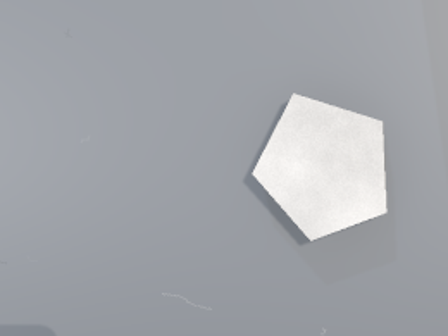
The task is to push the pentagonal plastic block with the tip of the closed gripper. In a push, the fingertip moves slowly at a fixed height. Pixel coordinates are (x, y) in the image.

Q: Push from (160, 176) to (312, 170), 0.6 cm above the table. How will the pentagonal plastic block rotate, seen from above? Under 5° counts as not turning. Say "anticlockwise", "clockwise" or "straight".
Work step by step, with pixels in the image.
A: In the image, it goes mostly right.
The center of mass is at (327, 169).
The push's line passes through the center of mass.
Pushing right, through the center of mass, slides it with almost no turn.
Answer: straight
